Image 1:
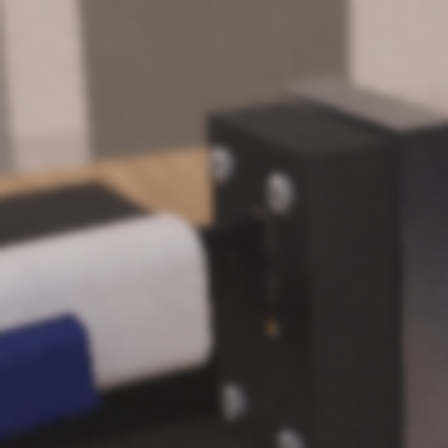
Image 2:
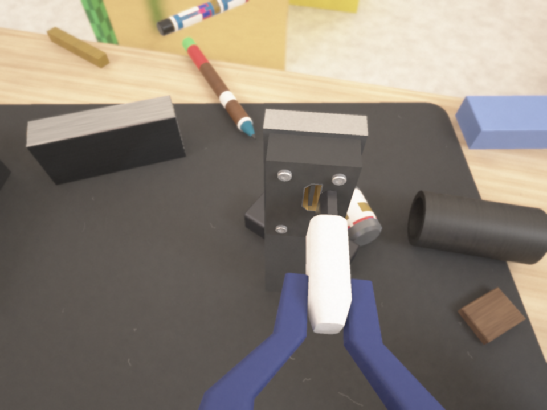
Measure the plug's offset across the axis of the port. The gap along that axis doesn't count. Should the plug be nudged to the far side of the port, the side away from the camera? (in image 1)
Yes

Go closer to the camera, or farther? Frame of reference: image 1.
Farther.

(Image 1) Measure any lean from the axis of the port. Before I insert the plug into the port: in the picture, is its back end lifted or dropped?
Dropped
